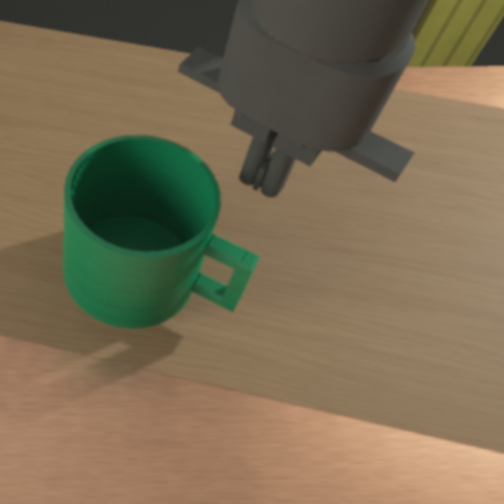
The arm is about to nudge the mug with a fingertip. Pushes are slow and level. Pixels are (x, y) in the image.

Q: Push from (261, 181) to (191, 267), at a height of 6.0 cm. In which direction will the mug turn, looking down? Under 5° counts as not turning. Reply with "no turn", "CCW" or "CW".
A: CW
